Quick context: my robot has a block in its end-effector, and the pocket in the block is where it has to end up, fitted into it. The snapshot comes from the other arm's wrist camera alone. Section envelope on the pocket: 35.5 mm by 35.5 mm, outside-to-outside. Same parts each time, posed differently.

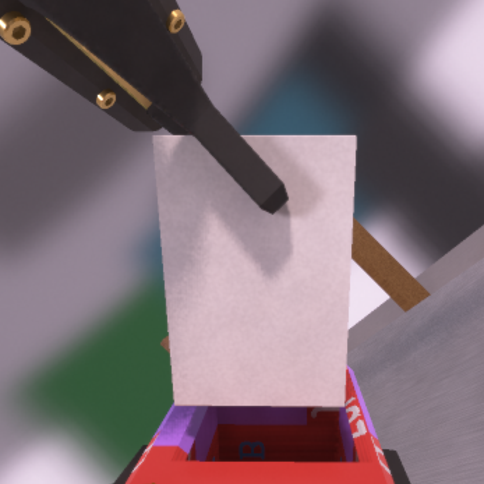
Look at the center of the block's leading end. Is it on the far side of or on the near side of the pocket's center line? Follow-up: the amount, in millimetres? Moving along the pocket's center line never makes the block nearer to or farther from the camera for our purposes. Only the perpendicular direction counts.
Far side, 3.7 mm
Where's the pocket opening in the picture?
(275,412)
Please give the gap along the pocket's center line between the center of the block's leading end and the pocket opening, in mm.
8.8 mm

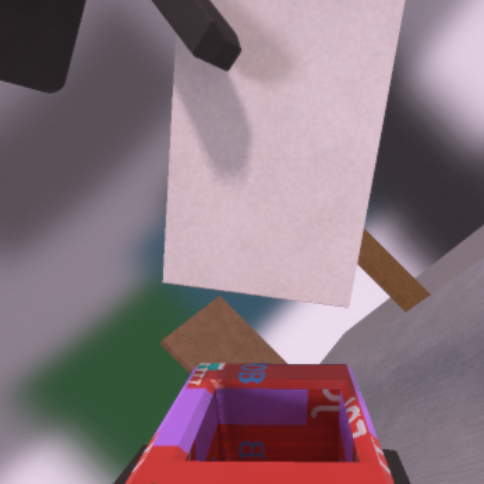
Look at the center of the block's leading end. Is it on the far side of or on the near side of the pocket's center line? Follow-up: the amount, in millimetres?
Far side, 2.3 mm
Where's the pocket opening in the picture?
(275,412)
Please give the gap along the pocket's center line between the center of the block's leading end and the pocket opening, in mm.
32.1 mm

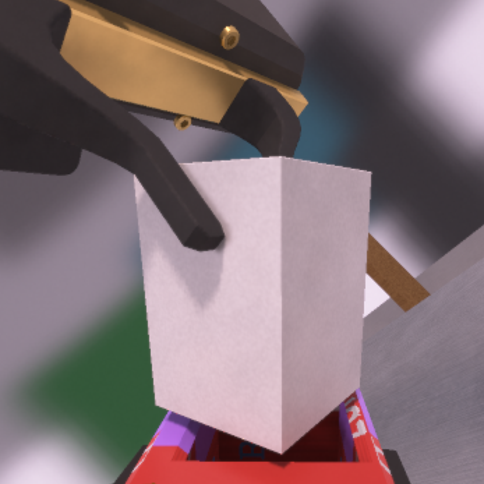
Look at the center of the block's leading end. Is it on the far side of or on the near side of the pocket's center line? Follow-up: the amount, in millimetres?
Far side, 0.2 mm
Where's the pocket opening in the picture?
(275,412)
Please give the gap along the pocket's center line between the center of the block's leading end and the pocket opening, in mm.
4.4 mm

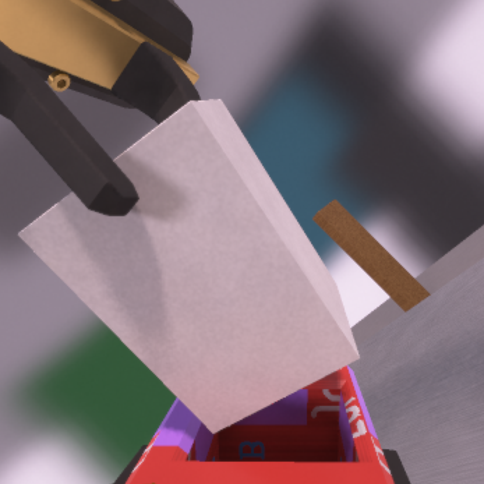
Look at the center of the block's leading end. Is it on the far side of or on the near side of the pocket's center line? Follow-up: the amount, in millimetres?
Far side, 2.0 mm
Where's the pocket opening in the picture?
(275,412)
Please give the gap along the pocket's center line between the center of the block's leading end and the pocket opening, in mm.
15.1 mm

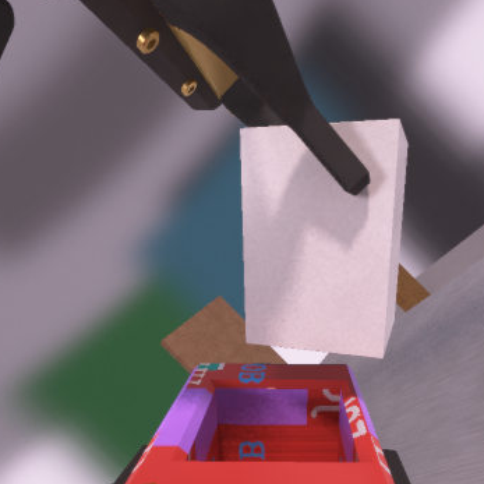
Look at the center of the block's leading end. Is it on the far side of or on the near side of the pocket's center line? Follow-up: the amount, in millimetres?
Far side, 22.5 mm
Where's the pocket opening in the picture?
(275,412)
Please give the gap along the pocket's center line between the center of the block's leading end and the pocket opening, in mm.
14.0 mm

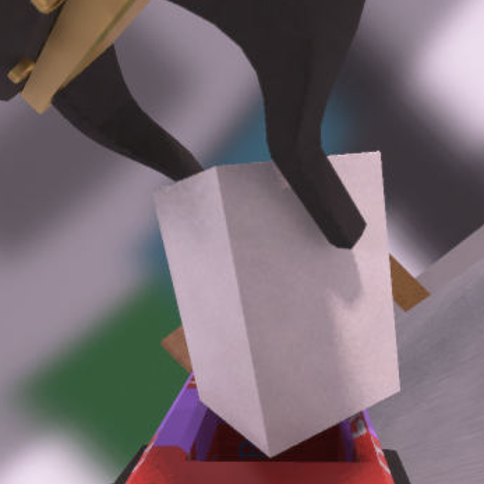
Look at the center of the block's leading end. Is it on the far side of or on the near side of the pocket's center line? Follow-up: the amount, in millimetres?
Far side, 0.1 mm
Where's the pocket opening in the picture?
(275,412)
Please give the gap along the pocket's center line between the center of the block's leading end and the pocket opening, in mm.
4.3 mm

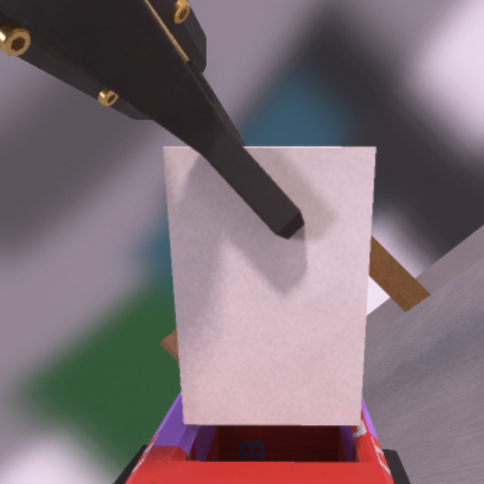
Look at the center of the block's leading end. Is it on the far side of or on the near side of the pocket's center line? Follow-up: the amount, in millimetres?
0.0 mm
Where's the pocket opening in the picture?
(275,412)
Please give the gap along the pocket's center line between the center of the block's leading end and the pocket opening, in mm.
6.6 mm
